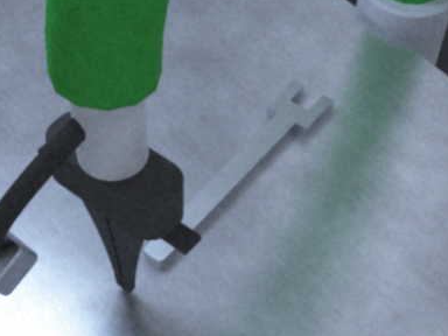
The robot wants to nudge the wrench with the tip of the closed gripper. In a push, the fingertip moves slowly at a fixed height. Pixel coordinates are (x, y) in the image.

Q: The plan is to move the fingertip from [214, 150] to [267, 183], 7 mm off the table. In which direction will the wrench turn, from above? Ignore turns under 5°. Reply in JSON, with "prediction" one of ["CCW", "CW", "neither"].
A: {"prediction": "CCW"}
